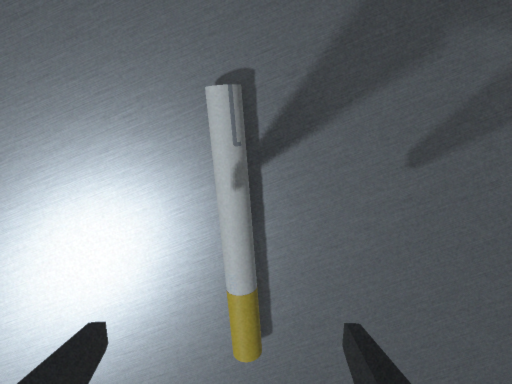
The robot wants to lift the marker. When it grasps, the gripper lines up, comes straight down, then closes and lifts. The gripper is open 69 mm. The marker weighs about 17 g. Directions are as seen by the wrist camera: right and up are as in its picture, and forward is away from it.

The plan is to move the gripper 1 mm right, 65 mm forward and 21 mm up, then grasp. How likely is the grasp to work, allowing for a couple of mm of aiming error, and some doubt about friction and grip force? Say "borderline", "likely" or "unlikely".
borderline

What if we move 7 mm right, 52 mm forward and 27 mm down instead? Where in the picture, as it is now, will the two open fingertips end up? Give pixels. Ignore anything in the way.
(176, 341) and (327, 342)

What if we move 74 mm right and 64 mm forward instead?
(319, 275) and (458, 276)

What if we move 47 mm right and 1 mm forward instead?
(269, 331) and (501, 332)

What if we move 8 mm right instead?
(135, 332) and (370, 333)

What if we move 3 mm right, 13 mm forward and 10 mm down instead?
(134, 344) and (340, 345)
